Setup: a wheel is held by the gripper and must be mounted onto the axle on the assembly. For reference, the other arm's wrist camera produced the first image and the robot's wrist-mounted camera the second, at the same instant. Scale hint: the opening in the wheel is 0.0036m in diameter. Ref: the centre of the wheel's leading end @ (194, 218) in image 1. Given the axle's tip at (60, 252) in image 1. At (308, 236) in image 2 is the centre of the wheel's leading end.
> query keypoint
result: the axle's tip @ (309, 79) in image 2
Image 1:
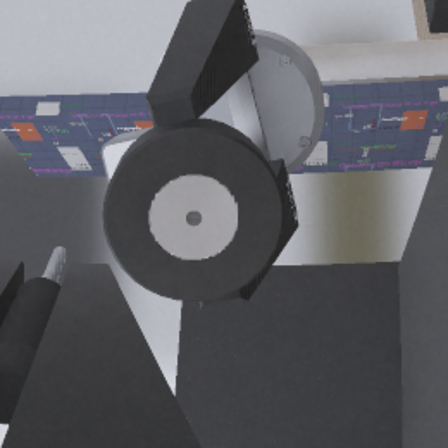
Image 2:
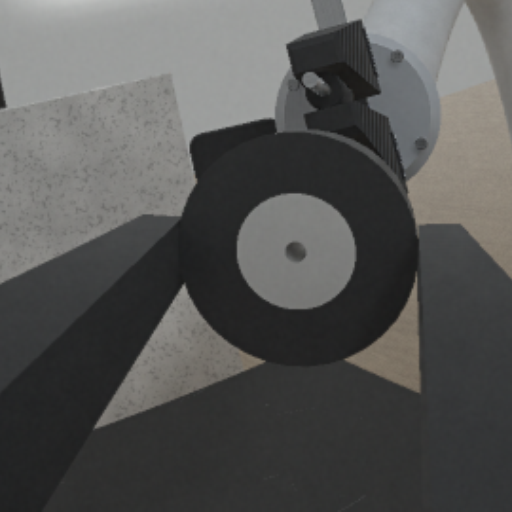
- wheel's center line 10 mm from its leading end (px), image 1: (193, 207)
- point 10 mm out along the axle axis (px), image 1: (65, 239)
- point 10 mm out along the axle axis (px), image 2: (303, 74)
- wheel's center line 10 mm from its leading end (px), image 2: (301, 244)
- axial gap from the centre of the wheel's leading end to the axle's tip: 0.37 cm
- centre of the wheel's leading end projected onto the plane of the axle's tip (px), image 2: (310, 234)
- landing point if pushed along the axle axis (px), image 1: (195, 222)
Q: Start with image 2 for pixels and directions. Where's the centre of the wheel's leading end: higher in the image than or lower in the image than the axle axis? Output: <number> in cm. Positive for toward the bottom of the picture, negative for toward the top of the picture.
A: 3.00
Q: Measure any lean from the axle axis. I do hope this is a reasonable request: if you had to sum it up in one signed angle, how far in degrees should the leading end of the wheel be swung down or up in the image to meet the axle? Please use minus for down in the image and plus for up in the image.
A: -2.9°
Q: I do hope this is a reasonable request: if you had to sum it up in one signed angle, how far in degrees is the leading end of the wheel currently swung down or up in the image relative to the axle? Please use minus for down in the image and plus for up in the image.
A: +2.9°
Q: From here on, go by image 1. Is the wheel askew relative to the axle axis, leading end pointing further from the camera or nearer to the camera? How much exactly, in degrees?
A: 1.0° further
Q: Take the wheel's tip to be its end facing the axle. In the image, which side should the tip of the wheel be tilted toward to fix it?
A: Right
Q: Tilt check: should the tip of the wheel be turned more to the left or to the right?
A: right
